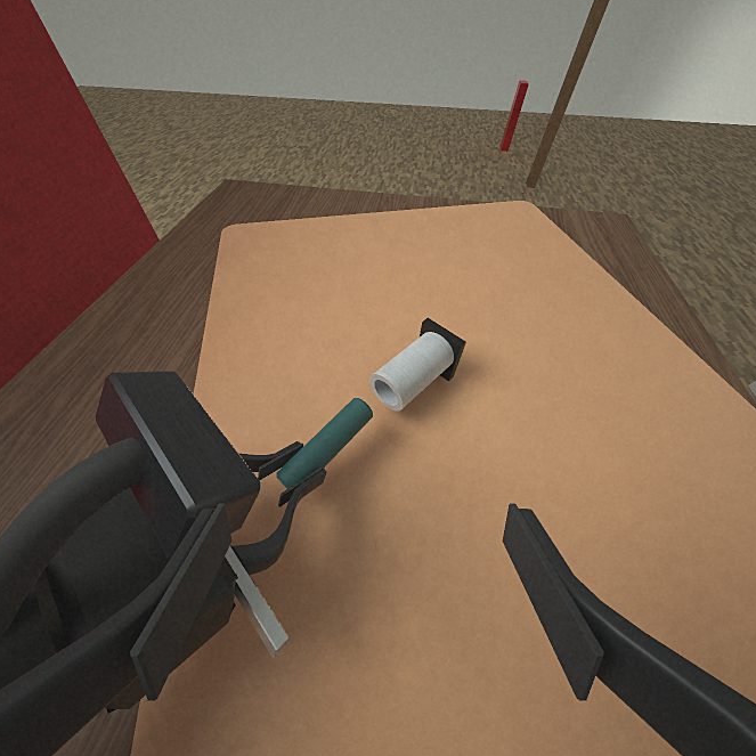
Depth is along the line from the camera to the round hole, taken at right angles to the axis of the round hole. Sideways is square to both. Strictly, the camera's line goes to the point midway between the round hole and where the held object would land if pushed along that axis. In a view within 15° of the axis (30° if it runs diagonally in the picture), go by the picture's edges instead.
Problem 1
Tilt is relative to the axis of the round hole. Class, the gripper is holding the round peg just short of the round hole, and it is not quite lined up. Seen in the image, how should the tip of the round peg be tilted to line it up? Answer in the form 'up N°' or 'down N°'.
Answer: down 5°
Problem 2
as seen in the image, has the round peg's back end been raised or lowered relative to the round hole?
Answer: it's been lowered.
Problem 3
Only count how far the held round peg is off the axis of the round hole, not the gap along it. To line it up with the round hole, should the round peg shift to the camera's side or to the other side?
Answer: the other side
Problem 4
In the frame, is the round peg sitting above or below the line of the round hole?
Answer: Above
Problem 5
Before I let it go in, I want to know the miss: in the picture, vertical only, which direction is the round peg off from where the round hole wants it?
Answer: Up
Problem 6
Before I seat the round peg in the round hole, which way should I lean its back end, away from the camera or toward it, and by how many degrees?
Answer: Toward the camera, by 3 degrees.
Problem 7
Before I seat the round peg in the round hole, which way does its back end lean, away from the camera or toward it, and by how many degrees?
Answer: Away from the camera, by 3 degrees.
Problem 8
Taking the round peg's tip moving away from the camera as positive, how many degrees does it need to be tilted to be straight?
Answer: 3°
